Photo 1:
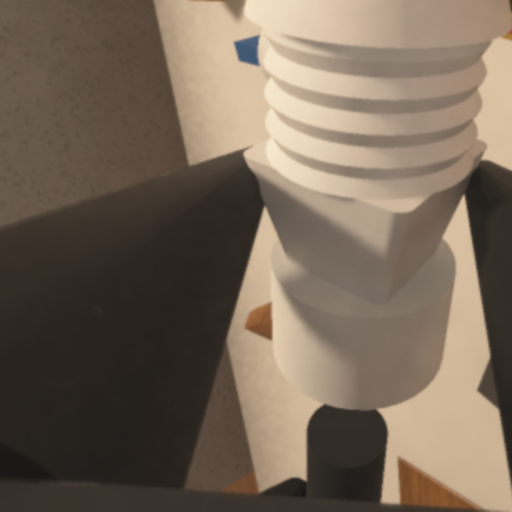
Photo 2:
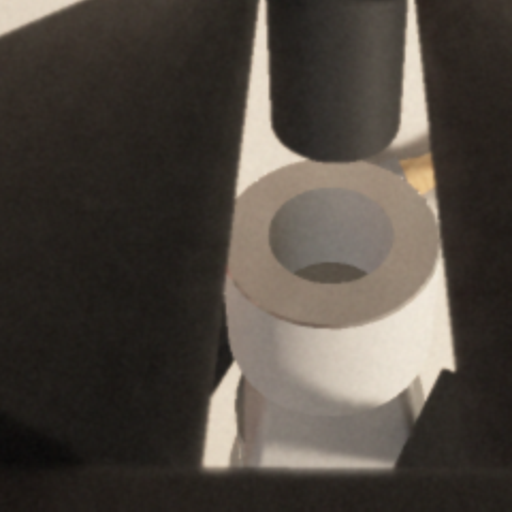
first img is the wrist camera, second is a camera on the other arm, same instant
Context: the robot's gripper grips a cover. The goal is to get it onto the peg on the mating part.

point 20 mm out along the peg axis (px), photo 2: (334, 256)
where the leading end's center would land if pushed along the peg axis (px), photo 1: (353, 426)
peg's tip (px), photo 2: (335, 117)
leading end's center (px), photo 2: (331, 232)
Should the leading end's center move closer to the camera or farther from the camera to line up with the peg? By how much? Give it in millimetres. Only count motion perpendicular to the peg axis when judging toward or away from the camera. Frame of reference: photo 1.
closer, 0.9 mm
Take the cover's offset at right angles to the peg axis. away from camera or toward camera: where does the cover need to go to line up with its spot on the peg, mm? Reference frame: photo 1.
toward camera, 0.9 mm
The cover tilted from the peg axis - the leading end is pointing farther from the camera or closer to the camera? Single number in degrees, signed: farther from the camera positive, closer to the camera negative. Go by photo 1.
0
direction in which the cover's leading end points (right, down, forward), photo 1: [-0.05, 0.88, 0.47]
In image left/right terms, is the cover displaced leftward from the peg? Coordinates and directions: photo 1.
No
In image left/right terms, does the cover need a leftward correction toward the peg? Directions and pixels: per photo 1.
Yes
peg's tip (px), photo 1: (347, 430)
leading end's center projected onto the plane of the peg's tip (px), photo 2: (331, 109)
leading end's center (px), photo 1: (358, 342)
